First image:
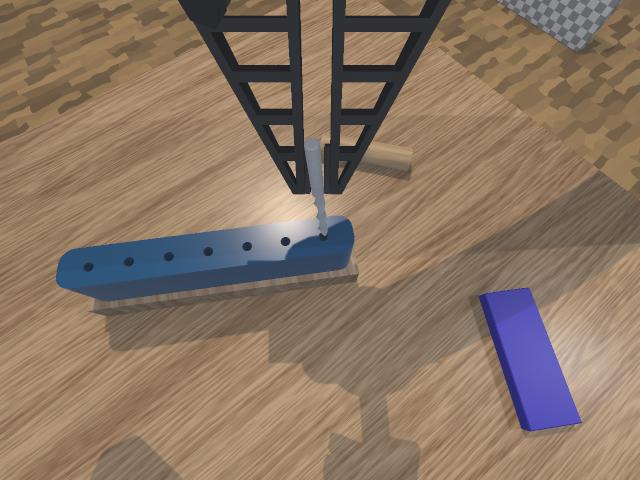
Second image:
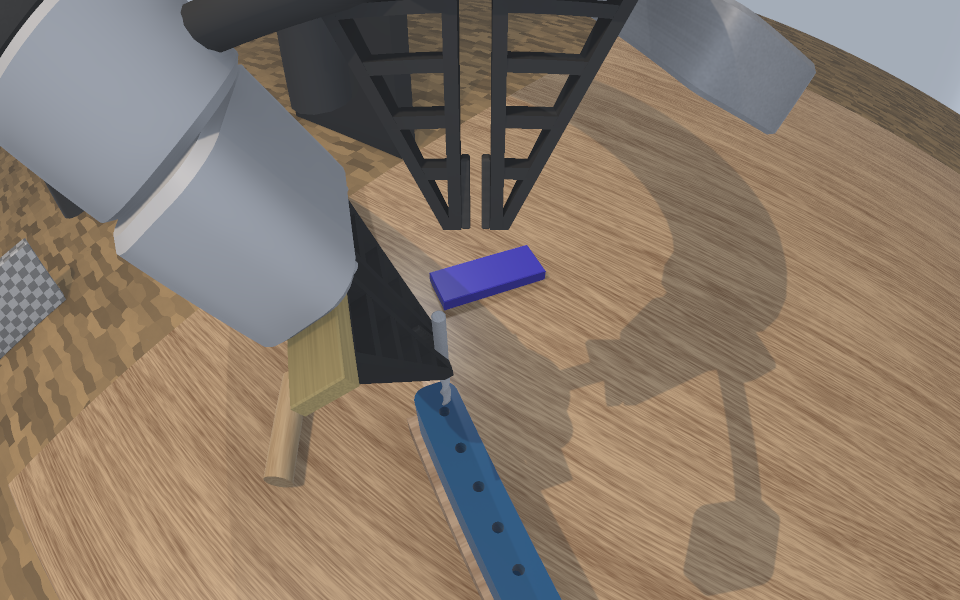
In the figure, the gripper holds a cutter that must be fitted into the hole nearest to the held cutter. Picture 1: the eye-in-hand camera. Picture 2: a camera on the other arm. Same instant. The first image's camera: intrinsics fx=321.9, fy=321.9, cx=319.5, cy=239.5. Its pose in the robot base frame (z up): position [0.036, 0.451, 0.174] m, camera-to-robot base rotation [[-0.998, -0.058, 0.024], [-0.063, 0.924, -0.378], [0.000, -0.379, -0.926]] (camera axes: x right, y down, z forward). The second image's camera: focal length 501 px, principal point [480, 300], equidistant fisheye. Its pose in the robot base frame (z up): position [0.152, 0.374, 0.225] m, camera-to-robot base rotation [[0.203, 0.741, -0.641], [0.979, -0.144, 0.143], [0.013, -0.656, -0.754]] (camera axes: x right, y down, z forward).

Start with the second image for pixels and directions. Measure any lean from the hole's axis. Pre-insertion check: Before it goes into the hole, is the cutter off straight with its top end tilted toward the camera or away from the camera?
Its top end is tilted 4° toward the camera.
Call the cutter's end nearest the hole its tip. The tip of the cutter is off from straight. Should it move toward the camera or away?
toward
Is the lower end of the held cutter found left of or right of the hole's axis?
Right
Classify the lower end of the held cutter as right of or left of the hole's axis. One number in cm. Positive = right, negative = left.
0.14
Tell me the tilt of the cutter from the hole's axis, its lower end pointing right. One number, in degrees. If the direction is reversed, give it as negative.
0
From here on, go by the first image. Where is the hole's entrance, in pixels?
[323, 236]
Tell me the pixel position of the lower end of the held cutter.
[323, 231]
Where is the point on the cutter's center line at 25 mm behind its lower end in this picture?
[320, 208]
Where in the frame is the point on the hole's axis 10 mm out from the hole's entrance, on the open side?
[323, 228]
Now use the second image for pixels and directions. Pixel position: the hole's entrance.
[444, 411]
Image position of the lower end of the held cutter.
[446, 401]
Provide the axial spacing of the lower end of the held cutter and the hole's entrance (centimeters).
0.94
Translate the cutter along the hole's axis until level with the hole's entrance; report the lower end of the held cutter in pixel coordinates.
[447, 411]
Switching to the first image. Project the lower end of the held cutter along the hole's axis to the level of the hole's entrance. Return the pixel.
[323, 238]
